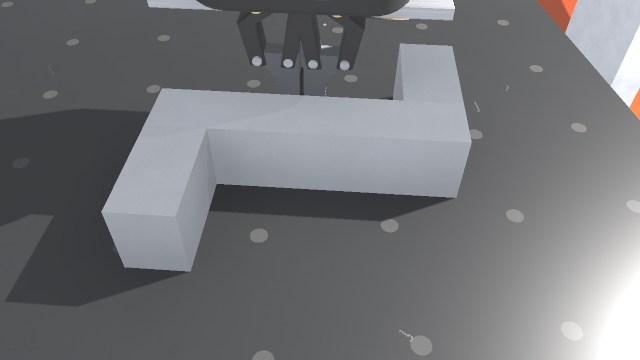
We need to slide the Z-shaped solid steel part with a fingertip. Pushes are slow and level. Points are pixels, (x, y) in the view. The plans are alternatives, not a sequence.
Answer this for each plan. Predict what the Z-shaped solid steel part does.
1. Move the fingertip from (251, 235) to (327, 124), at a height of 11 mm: It slides along with almost no turn.
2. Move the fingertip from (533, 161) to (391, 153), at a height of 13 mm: It slides along with almost no turn.
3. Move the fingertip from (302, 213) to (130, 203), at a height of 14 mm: It slides, and turns clockwise by about 15° (seen from above).
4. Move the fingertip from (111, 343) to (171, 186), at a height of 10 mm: It slides, and turns clockwise by about 15° (seen from above).
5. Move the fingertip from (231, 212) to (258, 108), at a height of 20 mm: It slides, and turns clockwise by about 20° (seen from above).
